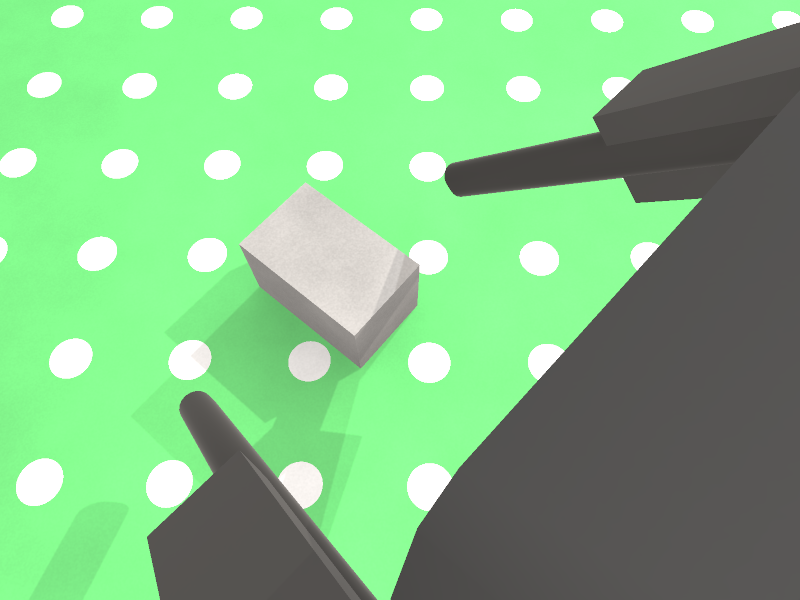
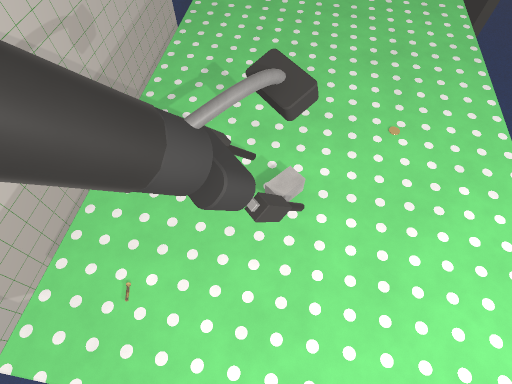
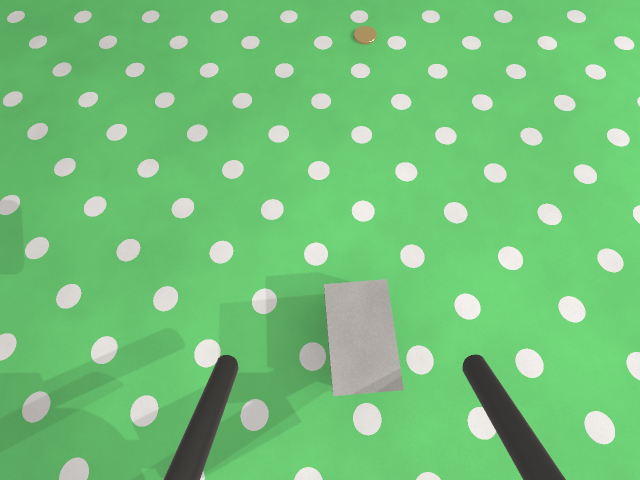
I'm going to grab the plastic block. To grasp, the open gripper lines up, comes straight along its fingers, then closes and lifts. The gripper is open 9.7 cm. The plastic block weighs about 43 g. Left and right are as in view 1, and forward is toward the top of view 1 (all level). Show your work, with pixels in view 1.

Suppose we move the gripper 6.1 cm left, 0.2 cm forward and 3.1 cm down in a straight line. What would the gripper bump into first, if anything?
Path of the gripper's tip: (340, 284) to (172, 318)
Height above the table: 3.7 cm to 0.6 cm
After 4.6 cm, a finger hits the plastic block at (354, 219).
Answer: The plastic block
